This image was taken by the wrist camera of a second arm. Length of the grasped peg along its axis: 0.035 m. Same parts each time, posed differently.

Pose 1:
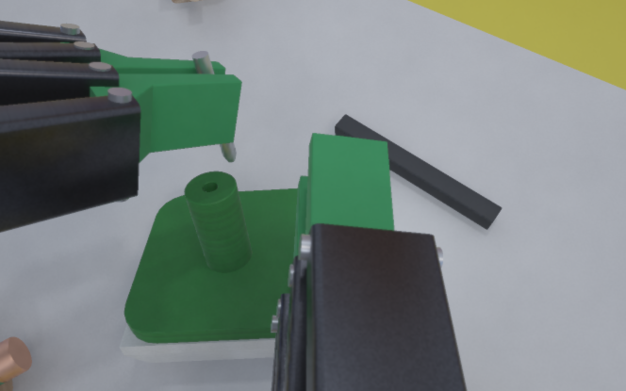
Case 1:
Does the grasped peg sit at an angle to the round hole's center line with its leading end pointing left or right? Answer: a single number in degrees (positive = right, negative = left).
3.1
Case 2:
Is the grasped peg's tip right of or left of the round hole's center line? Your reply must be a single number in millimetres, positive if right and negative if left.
8.3
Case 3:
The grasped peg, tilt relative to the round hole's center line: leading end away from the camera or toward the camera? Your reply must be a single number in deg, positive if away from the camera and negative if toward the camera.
0.2
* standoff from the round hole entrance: 6.4 mm

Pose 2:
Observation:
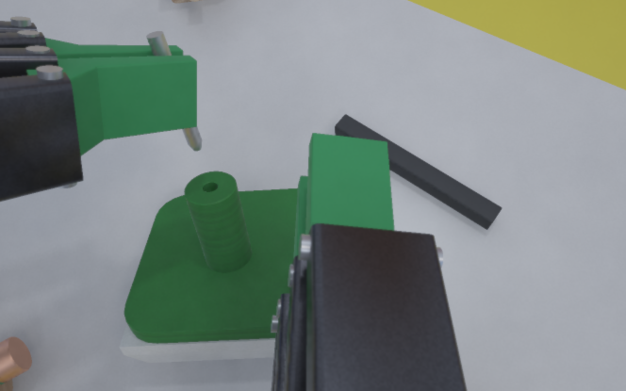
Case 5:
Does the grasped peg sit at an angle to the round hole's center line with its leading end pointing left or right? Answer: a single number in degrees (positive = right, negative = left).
4.2
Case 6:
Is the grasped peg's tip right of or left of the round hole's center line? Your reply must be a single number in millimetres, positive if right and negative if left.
-0.6
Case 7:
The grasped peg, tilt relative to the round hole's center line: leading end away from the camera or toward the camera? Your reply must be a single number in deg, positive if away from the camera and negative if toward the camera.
-3.0
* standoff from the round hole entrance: 12.9 mm

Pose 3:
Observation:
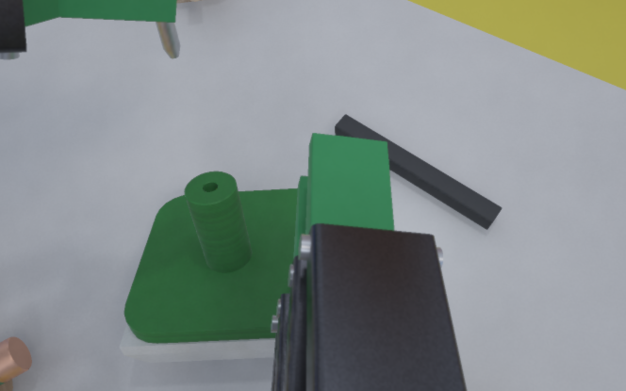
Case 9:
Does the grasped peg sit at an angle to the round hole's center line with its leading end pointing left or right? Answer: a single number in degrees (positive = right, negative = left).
0.0
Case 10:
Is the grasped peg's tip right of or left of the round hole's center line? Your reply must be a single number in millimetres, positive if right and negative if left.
0.0
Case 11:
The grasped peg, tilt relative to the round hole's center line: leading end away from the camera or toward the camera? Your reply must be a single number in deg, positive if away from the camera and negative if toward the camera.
0.0
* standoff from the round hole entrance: 43.4 mm

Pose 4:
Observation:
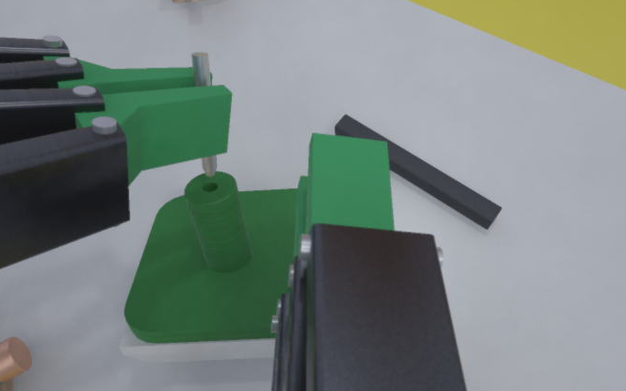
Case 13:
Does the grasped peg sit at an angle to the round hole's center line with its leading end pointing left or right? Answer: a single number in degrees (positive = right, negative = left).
-8.9
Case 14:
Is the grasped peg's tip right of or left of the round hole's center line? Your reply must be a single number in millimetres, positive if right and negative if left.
1.0
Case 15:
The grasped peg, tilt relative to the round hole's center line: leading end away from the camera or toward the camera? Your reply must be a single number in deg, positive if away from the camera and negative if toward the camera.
-10.6
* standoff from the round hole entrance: 7.3 mm

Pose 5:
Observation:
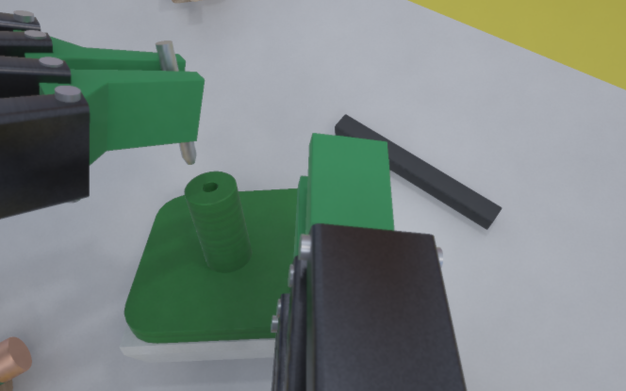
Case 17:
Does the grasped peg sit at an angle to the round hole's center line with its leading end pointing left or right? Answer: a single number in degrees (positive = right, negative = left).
-3.2
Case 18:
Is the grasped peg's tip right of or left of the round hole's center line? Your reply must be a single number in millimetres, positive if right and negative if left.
-3.6
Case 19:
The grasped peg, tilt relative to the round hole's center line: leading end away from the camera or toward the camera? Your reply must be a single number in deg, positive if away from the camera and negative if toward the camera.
-9.6
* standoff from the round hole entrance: 10.2 mm

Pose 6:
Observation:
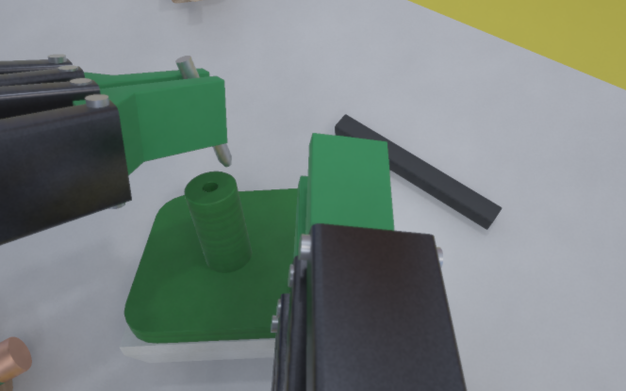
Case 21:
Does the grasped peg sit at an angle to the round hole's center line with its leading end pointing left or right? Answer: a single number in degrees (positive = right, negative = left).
8.2
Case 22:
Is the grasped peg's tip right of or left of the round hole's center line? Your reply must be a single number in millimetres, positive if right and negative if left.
6.9
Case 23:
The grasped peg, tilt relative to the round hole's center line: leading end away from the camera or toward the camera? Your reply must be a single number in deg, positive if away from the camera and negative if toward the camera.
-5.6
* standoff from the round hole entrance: 5.1 mm

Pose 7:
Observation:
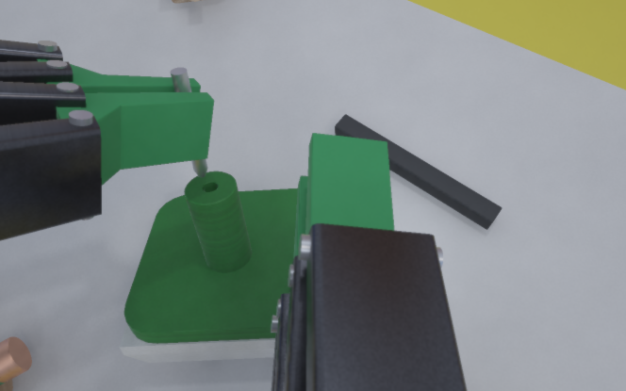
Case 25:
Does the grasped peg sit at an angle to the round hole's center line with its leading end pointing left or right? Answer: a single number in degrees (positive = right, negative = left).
-2.3
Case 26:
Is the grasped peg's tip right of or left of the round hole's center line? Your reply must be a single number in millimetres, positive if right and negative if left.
-1.4
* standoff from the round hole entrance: 2.7 mm
